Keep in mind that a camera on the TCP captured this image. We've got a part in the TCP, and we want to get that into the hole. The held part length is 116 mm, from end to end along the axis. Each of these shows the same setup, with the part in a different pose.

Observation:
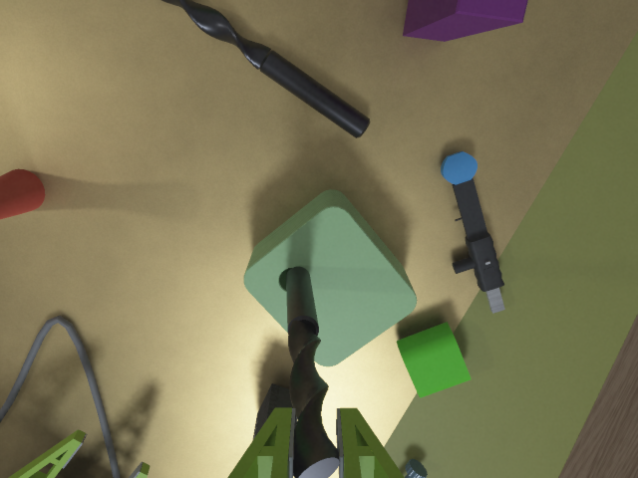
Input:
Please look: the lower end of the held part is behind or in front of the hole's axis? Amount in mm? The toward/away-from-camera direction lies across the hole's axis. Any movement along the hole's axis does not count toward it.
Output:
in front, 2.1 mm
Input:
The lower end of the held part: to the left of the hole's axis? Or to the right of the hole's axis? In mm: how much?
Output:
right, 2.4 mm
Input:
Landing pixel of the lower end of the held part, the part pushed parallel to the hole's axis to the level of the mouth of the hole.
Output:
[298, 276]

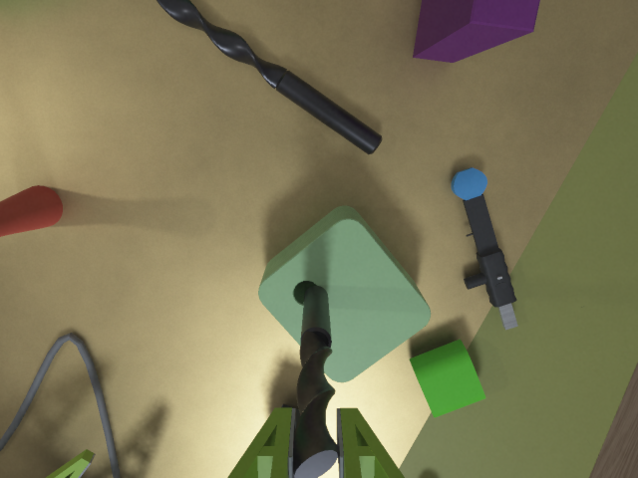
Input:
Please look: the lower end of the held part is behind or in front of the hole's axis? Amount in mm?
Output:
behind, 1.2 mm
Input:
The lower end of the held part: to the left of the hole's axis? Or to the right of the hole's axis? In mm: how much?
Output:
right, 4.2 mm
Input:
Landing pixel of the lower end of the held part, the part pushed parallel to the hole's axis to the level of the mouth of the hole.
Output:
[316, 296]

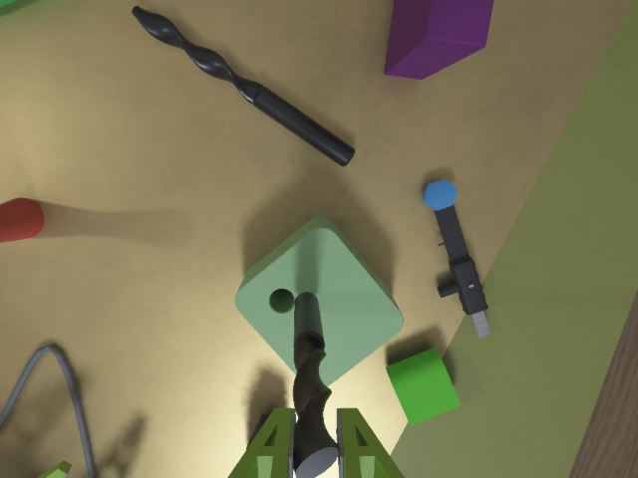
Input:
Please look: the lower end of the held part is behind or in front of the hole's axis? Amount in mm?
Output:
in front, 1.6 mm
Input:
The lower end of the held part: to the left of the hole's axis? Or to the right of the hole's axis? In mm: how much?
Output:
right, 10.7 mm
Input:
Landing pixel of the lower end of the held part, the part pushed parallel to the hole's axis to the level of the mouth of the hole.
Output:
[306, 299]

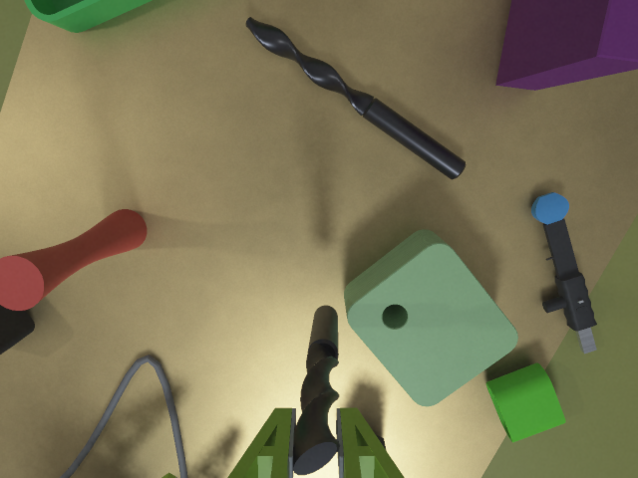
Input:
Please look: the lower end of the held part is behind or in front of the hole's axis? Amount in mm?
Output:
in front, 7.0 mm
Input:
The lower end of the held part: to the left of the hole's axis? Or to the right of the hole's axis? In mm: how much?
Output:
left, 29.3 mm
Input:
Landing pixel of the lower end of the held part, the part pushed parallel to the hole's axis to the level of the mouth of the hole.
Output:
[325, 315]

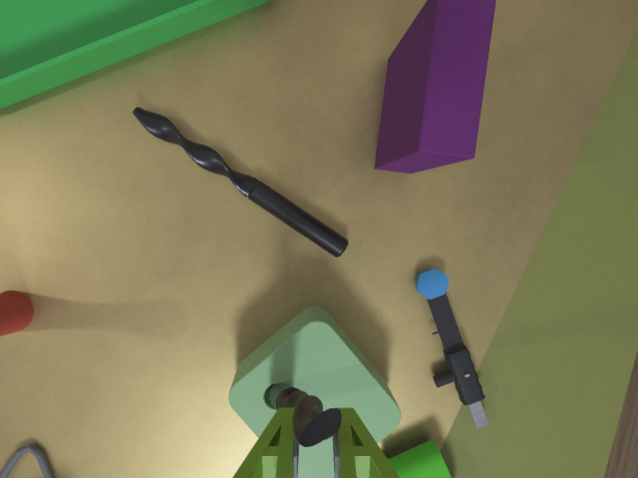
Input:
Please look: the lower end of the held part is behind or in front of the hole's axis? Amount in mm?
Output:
in front, 1.9 mm
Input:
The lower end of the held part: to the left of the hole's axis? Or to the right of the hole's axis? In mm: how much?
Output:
right, 1.7 mm
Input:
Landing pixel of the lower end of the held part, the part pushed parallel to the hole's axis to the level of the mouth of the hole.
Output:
[281, 392]

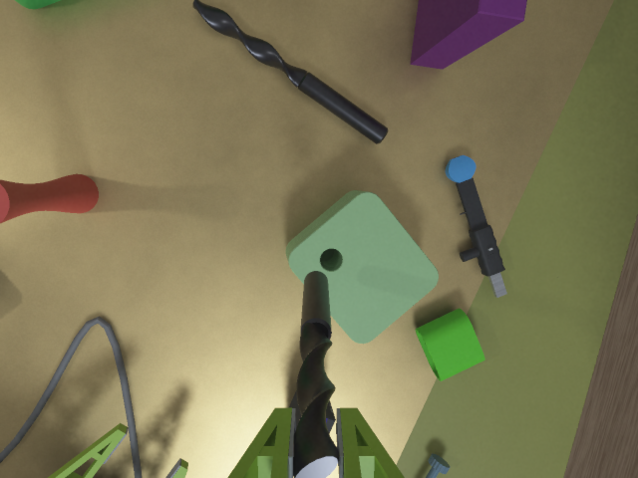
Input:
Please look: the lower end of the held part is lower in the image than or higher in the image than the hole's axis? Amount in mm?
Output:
lower, 4.5 mm
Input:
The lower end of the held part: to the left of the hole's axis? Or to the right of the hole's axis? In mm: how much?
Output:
left, 10.7 mm
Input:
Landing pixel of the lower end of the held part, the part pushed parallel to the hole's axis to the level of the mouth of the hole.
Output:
[309, 269]

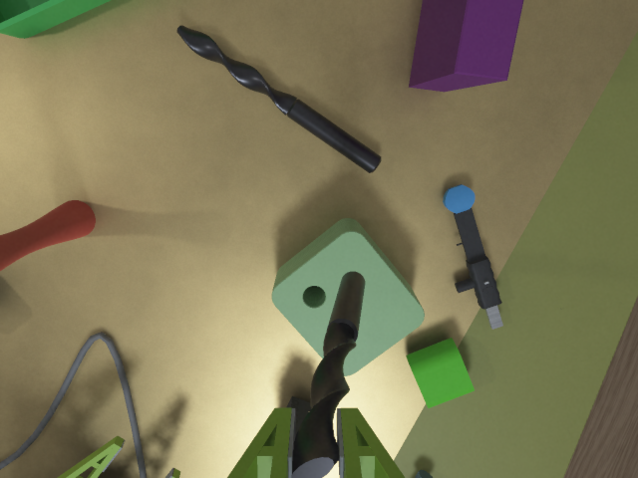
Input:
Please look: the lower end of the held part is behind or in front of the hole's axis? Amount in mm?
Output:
in front, 15.2 mm
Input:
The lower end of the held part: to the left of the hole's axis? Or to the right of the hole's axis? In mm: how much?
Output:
right, 18.3 mm
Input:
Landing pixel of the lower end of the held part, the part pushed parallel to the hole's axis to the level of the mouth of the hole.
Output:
[349, 263]
